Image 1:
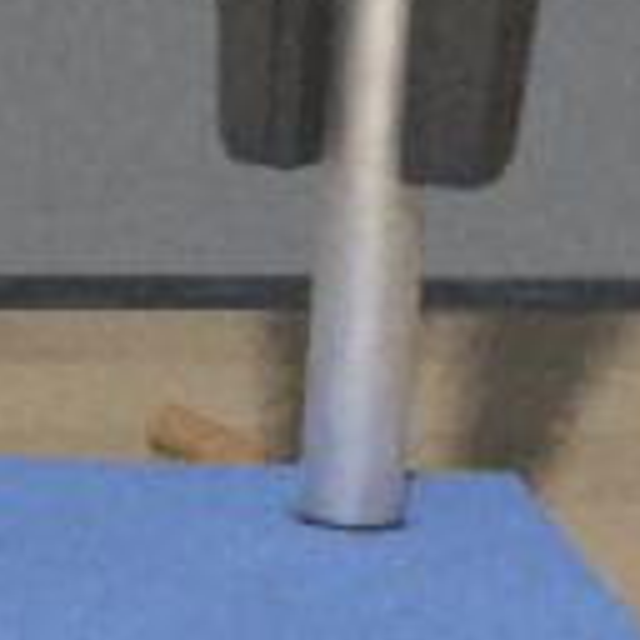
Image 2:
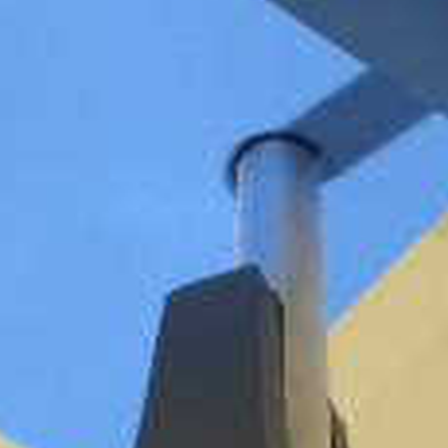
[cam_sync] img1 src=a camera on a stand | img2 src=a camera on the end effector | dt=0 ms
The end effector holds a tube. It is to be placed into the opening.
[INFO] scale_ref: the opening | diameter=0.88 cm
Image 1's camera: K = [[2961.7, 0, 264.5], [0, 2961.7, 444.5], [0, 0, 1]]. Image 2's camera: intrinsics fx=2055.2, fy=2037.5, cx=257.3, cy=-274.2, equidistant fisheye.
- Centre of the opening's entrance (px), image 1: (348, 513)
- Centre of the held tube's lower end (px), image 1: (350, 511)
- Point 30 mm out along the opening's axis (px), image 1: (379, 98)
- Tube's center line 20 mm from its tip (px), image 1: (370, 237)
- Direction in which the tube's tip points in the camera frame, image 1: [-0.06, 0.97, 0.23]
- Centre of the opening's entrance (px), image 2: (277, 172)
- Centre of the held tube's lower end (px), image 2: (278, 174)
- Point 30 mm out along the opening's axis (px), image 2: (280, 380)
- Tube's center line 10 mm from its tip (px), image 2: (279, 237)
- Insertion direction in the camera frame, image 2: [0.00, -0.37, 0.93]
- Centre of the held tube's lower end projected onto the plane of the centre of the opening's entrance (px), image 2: (278, 173)
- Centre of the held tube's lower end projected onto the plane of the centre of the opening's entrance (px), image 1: (349, 513)
